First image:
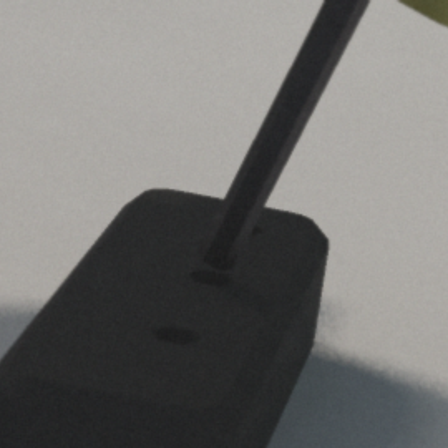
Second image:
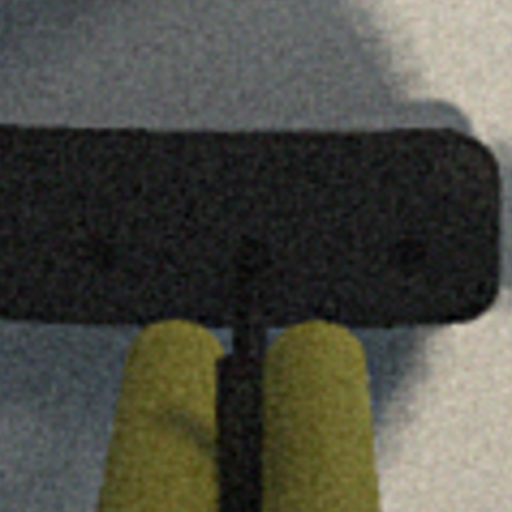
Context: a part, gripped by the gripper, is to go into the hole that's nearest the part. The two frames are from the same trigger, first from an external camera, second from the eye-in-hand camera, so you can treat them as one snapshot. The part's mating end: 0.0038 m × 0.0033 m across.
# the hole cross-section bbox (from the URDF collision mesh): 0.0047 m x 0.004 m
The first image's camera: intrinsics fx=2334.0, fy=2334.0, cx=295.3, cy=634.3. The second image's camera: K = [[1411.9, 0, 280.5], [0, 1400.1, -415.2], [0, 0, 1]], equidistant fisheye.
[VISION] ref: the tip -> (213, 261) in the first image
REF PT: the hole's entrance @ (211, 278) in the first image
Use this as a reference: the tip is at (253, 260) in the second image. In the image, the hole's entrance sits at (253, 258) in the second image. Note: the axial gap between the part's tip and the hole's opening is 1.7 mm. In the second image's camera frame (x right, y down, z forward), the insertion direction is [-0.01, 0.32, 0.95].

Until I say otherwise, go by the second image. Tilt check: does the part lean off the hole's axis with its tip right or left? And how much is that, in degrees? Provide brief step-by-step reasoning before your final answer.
Tip at (253, 260)
30 mm back along its center line: (247, 409)
If it were straight, that would be at (249, 313)
The difference has a component of 3.0 px left
At about 11.52 px/mm, that's 3.0 / 11.52 = 0.3 mm
Its tail end leans asin(0.3 / 30) = 1° that way, so its tip points right
So: 1° right
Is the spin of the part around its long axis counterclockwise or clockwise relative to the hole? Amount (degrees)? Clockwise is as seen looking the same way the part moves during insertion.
Hard to tell from this view: probably between 8° clockwise and 20° counterclockwise. I'd look again from closer, or from another side.
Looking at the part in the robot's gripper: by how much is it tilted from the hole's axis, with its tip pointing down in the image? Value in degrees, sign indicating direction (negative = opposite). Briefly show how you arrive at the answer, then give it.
Tip at (253, 260)
30 mm back along its center line: (247, 409)
If it were straight, that would be at (249, 313)
The difference has a component of 100.1 px down in the image
At about 10.56 px/mm, that's 100.1 / 10.56 = 9.5 mm
Its tail end leans asin(9.5 / 30) = 18° that way, so its tip points up in the image
So: -18
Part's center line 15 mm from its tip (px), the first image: (282, 126)
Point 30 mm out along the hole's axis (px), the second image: (249, 309)
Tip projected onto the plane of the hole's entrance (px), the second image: (253, 258)
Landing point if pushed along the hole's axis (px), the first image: (211, 278)
